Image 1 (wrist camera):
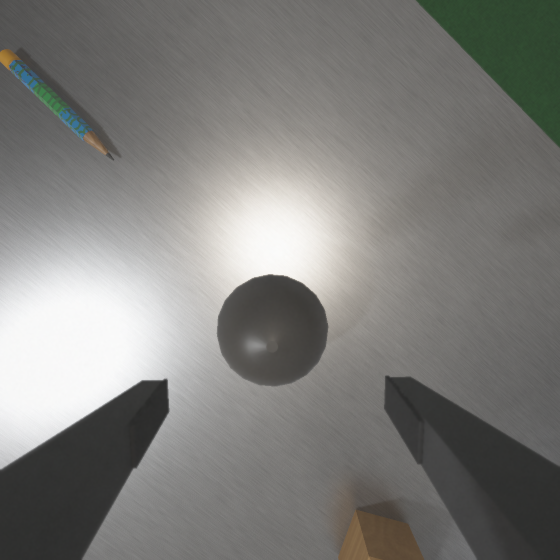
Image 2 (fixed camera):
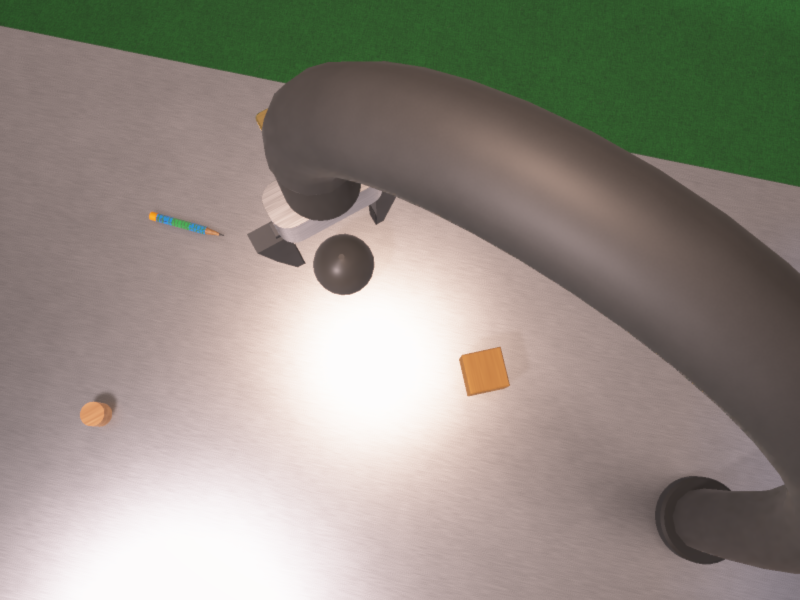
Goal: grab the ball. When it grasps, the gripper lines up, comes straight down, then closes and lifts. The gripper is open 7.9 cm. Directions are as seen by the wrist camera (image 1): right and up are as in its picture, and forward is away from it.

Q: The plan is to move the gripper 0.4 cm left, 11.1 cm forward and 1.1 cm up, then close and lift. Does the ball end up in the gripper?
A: Yes.
